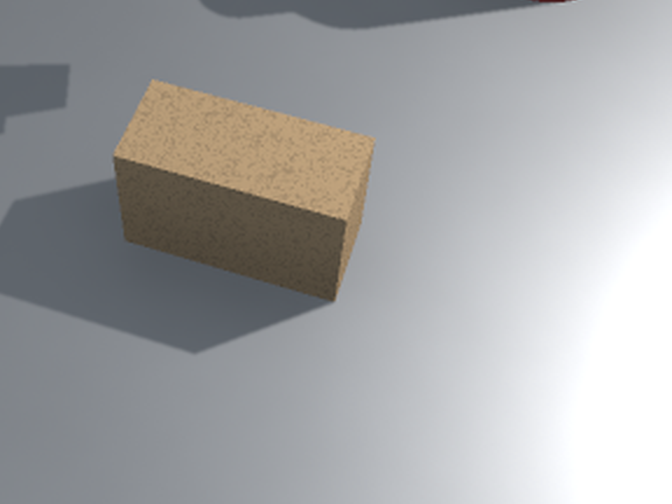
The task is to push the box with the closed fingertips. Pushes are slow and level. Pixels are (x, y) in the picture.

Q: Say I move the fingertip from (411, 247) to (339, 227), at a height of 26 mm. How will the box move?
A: It slides along with almost no turn.
